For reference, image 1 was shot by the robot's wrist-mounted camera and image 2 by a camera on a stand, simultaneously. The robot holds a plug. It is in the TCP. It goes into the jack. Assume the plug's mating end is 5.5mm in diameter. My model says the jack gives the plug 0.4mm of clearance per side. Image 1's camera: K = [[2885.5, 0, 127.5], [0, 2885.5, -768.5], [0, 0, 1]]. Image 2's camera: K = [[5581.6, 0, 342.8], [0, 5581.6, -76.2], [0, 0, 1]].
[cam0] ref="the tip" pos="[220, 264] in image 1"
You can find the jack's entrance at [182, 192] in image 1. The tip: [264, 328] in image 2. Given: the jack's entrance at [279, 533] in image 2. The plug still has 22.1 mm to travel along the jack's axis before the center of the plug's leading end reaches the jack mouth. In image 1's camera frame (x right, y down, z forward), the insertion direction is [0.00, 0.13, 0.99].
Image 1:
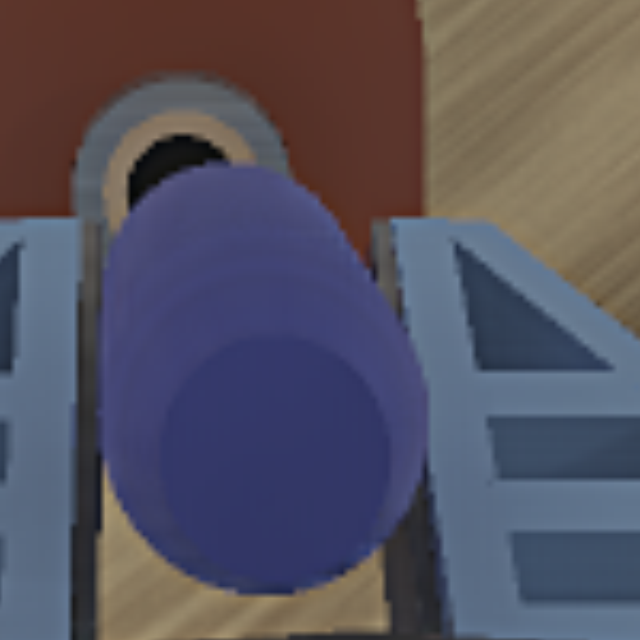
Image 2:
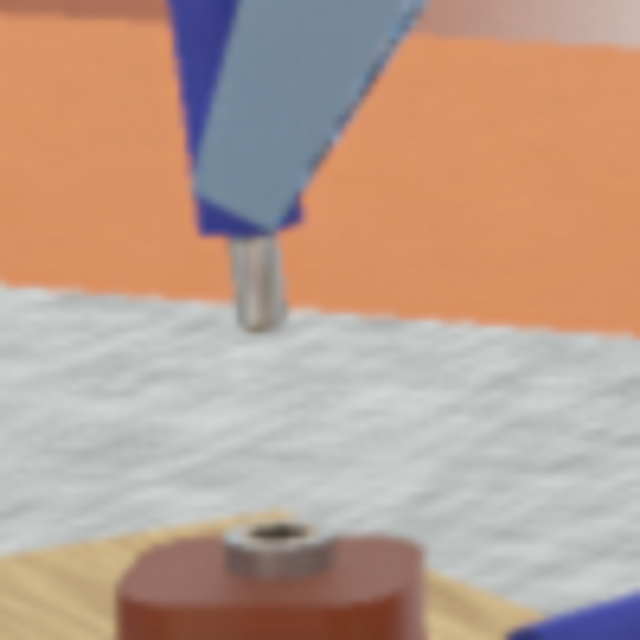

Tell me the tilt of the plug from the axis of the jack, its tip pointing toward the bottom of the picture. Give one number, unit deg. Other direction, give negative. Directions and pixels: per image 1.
+5

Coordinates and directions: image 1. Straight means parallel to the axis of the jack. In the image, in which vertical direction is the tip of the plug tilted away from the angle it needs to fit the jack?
Down

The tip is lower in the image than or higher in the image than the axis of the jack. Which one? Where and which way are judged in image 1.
higher

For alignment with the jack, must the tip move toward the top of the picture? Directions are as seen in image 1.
no

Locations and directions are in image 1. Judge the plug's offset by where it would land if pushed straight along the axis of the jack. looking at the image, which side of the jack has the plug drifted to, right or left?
right

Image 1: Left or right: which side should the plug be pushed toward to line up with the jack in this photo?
left

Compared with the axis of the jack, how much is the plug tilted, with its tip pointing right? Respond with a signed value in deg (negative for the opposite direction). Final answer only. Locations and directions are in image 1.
0
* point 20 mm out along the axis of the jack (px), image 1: [190, 276]
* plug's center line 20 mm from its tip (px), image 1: [239, 329]
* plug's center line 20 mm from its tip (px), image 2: [240, 143]
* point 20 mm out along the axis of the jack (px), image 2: [271, 349]
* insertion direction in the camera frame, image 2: [0.04, 0.99, 0.13]
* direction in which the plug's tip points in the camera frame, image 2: [0.13, 0.99, 0.11]
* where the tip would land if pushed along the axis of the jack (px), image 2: [272, 530]
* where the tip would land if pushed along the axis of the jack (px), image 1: [208, 174]
